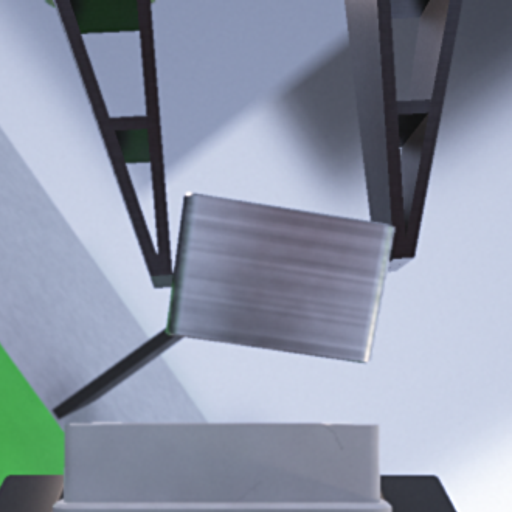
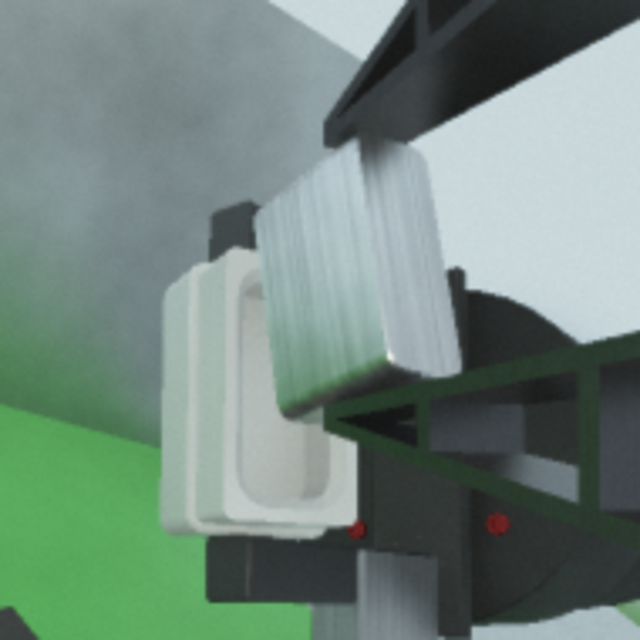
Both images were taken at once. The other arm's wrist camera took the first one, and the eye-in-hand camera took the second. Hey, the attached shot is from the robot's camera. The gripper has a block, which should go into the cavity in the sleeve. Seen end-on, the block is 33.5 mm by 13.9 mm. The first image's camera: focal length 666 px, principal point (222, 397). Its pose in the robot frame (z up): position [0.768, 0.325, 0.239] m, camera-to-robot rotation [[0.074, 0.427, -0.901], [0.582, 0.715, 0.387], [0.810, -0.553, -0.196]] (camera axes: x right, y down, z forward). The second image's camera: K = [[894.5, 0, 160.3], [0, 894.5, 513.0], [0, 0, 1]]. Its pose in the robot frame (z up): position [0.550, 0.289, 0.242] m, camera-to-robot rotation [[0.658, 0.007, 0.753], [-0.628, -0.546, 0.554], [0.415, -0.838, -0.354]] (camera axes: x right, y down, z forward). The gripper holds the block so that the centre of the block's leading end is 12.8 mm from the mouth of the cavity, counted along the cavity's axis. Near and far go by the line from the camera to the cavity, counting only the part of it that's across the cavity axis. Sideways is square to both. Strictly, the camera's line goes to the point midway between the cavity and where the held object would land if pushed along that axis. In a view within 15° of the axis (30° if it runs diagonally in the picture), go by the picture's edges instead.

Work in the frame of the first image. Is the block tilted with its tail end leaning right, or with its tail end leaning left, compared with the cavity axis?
Right
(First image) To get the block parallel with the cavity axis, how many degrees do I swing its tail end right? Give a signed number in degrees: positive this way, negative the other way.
-9
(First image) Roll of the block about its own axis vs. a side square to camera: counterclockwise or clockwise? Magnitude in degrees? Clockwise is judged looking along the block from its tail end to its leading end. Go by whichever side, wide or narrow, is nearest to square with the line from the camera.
7° counterclockwise
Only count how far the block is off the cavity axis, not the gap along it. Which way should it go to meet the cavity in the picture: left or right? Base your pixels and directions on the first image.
Left
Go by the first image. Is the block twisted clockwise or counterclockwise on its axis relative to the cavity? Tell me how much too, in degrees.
3° counterclockwise
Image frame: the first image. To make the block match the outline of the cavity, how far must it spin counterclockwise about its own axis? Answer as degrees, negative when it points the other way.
-3
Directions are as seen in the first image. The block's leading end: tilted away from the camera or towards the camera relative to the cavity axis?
Away
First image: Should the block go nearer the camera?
Yes
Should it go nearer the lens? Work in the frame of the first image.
Yes
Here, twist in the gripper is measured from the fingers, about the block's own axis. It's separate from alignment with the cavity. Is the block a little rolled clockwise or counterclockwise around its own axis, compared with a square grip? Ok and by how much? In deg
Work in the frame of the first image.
2° clockwise
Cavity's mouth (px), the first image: (222, 423)
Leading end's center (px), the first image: (265, 346)
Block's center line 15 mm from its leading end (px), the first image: (280, 255)
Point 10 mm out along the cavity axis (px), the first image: (222, 360)
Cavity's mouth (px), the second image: (293, 388)
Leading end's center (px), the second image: (300, 318)
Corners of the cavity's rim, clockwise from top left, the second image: (249, 274), (336, 289), (335, 500), (247, 494)
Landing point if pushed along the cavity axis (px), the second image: (259, 340)
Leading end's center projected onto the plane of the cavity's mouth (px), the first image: (265, 423)
